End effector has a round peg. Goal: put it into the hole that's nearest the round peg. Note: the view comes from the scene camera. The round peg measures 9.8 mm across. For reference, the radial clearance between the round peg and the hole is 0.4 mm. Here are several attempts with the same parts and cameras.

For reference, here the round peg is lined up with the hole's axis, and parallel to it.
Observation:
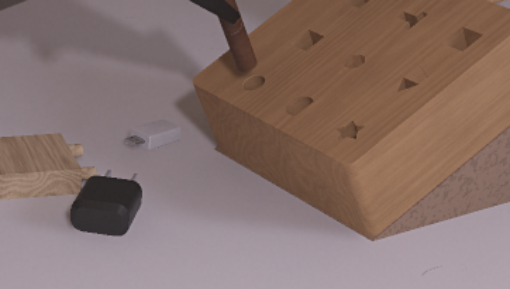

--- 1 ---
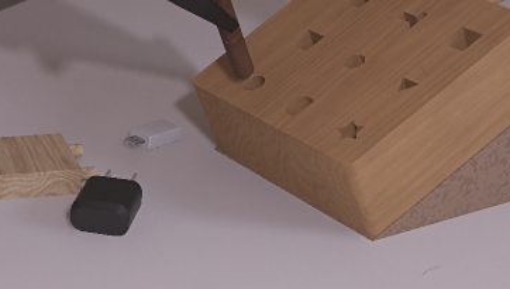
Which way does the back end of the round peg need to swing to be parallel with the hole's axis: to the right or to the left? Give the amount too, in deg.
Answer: Left, 1°
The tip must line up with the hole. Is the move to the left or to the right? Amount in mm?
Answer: Right, 2 mm
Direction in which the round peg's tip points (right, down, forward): [0.37, 0.61, 0.70]
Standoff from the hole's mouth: 8 mm

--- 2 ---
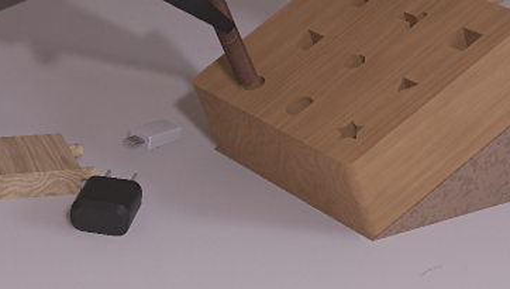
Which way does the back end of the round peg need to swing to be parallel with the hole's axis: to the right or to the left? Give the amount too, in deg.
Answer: Right, 3°
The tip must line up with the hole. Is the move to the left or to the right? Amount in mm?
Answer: Right, 2 mm
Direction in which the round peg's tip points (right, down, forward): [0.44, 0.78, 0.45]
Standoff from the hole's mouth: 4 mm

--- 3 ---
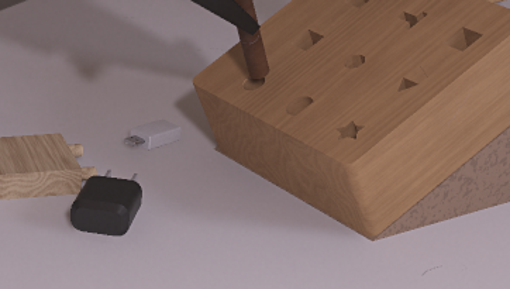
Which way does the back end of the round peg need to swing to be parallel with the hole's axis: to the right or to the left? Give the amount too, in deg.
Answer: Left, 4°
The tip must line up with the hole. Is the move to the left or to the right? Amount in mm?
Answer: Left, 4 mm
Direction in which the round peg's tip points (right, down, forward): [0.31, 0.59, 0.74]
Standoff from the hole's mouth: 5 mm

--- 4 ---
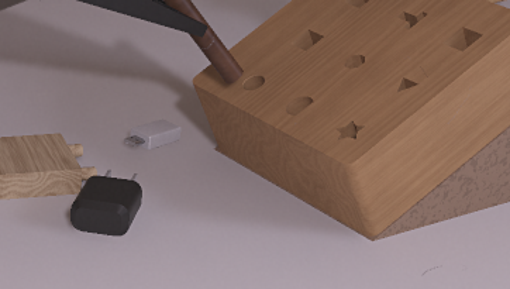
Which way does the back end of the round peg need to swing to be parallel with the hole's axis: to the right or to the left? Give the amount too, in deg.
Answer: Right, 15°
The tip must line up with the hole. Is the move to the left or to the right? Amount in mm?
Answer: Right, 7 mm
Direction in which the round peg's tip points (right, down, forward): [0.62, 0.64, 0.45]
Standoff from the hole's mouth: 8 mm

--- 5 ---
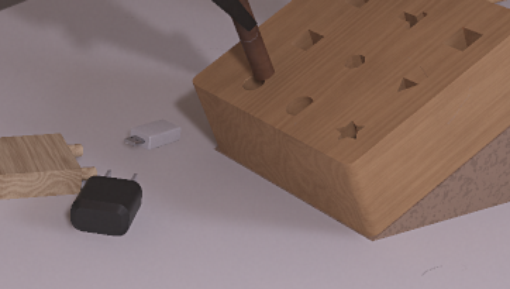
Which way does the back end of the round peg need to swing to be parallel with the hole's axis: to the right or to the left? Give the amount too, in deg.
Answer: Right, 1°
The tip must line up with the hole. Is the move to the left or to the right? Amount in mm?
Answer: Left, 6 mm
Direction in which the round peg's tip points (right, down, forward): [0.41, 0.69, 0.59]
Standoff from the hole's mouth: 1 mm
